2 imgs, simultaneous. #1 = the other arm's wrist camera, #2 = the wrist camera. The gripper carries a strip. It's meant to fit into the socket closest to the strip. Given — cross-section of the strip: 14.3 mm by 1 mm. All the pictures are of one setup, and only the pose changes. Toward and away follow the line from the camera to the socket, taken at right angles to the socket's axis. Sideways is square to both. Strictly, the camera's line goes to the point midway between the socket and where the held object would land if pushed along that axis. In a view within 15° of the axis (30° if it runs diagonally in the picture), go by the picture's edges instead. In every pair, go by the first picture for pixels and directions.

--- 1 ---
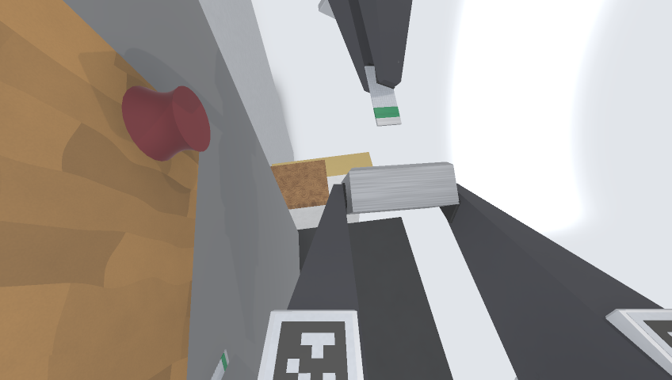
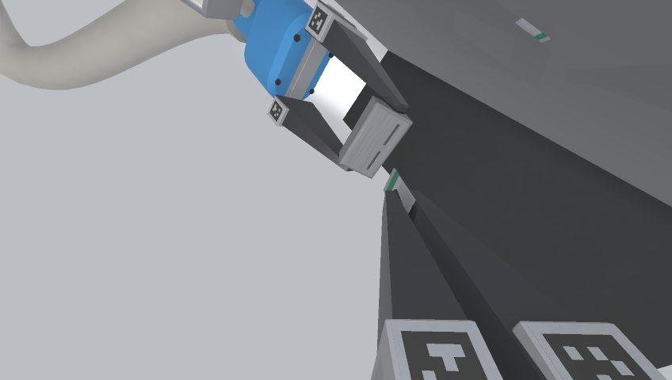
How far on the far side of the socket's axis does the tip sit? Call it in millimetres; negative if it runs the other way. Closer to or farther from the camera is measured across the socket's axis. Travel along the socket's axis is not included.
2
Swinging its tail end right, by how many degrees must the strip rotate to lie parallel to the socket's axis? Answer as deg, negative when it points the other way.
5
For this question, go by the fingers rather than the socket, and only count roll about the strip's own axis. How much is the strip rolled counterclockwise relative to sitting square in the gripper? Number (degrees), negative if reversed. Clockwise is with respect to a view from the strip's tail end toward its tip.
-18
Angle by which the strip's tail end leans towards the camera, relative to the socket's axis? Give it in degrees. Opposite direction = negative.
3
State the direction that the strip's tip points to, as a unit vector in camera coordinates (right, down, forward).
[0.18, 0.98, -0.10]

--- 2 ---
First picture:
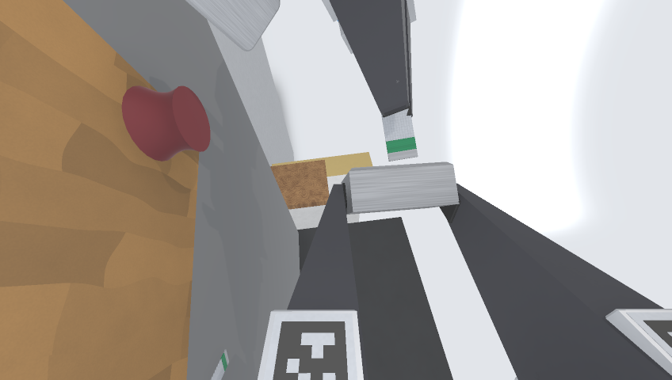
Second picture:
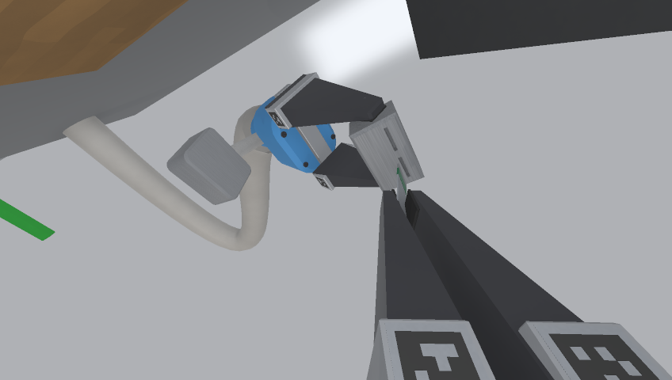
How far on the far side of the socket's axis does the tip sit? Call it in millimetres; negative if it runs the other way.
-3
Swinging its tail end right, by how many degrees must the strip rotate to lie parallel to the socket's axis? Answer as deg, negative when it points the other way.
2
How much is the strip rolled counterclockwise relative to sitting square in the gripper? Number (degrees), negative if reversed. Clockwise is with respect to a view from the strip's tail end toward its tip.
26
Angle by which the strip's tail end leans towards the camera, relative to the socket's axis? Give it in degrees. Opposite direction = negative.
9
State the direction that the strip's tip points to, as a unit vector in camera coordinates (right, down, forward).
[0.16, 0.99, 0.00]

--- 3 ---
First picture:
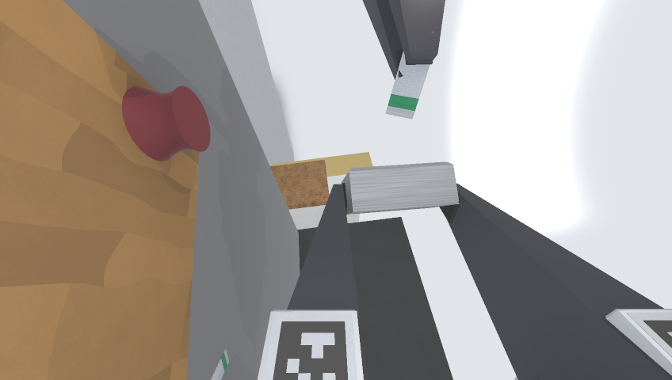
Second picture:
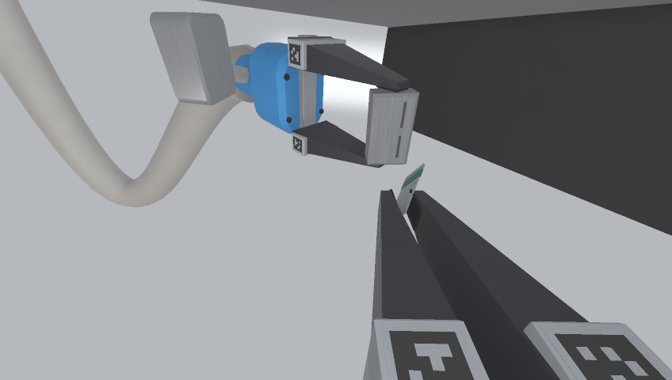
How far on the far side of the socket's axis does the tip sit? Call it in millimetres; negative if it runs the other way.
2
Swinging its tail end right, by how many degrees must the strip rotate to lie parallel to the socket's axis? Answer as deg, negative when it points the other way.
-25
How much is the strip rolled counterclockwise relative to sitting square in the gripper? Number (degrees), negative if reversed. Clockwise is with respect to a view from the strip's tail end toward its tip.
-24
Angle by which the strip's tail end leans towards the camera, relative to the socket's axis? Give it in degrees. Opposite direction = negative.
20
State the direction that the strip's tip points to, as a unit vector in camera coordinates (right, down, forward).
[-0.21, 0.92, 0.32]
